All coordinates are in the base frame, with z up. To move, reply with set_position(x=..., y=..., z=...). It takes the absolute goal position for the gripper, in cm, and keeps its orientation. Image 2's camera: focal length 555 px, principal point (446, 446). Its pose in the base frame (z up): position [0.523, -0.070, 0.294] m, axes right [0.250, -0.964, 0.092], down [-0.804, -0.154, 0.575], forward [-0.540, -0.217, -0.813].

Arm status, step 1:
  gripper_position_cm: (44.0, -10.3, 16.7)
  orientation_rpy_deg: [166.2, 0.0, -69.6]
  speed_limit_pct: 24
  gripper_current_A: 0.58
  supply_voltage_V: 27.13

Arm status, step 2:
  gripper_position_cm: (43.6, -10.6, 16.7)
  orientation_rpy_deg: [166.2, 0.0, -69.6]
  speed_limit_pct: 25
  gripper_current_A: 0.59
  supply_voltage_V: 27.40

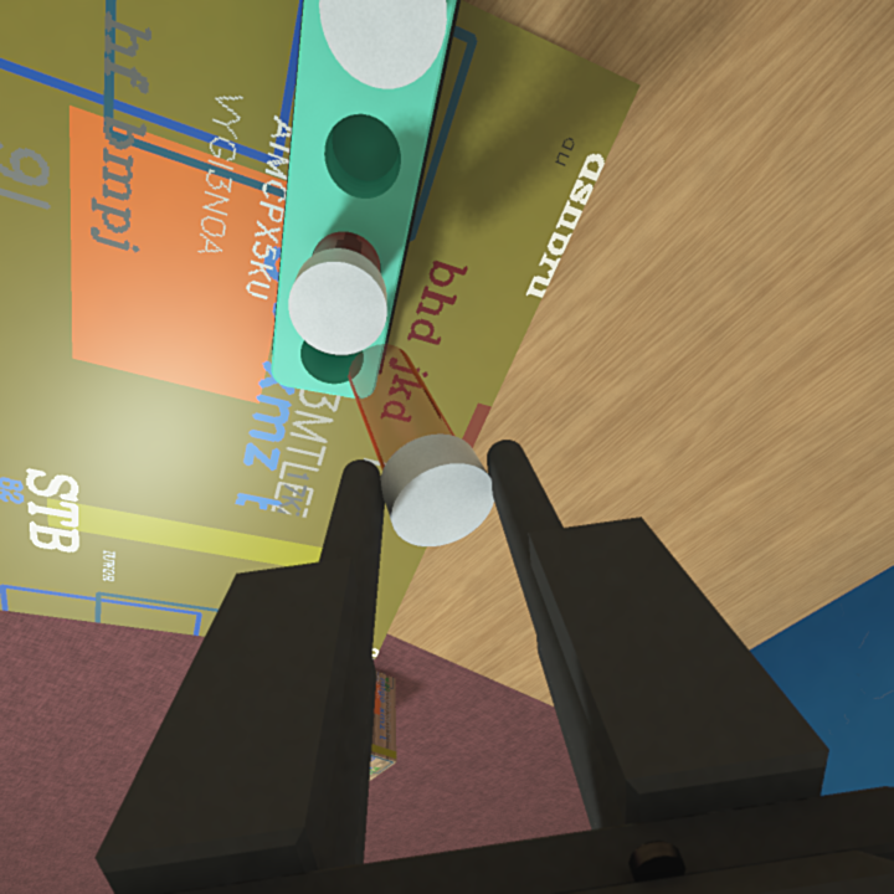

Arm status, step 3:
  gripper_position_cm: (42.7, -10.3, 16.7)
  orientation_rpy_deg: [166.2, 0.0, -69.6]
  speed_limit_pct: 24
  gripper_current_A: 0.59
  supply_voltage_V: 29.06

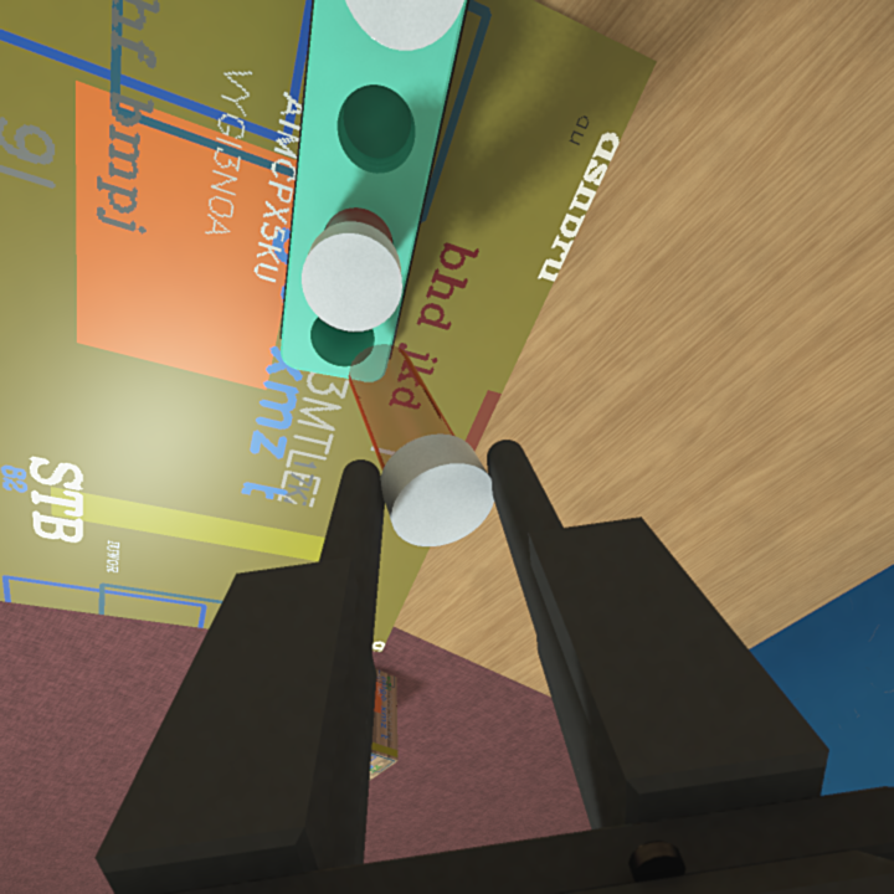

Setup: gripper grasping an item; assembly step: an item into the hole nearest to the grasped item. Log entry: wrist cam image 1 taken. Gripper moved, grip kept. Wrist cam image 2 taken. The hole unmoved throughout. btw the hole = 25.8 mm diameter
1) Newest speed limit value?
24%
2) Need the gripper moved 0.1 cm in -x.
set_position(x=42.6, y=-10.3, z=16.7)
